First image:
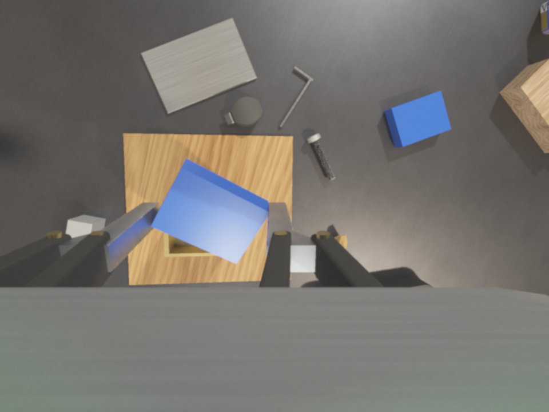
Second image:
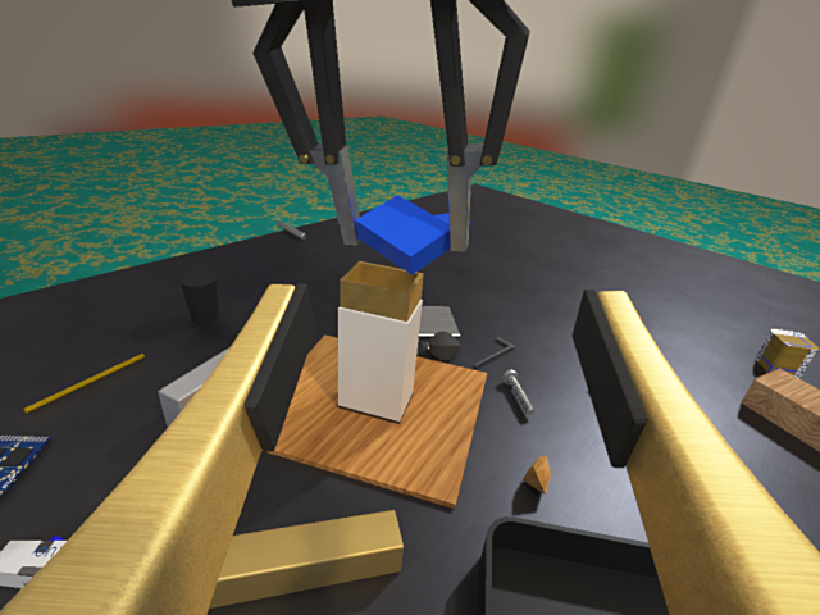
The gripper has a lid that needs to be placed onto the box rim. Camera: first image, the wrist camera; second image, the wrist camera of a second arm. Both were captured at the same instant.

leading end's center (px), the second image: [405, 242]
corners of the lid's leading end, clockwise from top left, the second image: [358, 238], [399, 213], [453, 246], [411, 275]
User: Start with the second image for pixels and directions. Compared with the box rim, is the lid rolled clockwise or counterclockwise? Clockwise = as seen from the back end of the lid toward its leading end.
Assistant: clockwise
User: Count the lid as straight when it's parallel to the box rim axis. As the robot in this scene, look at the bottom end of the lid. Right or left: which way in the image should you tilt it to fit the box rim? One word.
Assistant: left
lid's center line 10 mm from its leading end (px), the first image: [211, 216]
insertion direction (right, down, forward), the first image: [-0.12, -0.11, 0.99]
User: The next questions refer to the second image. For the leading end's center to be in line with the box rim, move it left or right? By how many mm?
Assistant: 11.4 mm left
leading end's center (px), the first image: [213, 206]
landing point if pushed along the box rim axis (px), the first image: [214, 203]
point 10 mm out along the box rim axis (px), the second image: [383, 260]
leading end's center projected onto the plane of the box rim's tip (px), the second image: [402, 268]
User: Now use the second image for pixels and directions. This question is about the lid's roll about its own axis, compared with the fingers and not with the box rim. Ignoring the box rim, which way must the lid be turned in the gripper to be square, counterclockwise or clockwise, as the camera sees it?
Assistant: It must be turned counterclockwise in the gripper.
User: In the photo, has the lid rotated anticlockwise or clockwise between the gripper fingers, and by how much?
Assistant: It has rotated 32° clockwise between the fingers.
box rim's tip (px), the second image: [383, 276]
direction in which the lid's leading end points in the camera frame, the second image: [0.04, 0.66, 0.75]
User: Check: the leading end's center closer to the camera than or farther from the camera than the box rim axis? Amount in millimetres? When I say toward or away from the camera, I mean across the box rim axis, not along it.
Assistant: 12.5 mm farther
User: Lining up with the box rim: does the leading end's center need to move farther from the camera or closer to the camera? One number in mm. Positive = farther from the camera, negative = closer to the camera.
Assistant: -12.5
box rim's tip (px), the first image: [201, 230]
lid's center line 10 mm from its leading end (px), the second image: [404, 228]
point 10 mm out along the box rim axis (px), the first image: [199, 234]
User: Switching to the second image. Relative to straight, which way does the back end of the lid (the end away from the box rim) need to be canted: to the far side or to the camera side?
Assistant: Far side
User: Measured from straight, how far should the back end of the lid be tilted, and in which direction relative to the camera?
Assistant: 19°, away from the camera
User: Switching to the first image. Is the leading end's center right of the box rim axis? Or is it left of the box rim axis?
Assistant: right
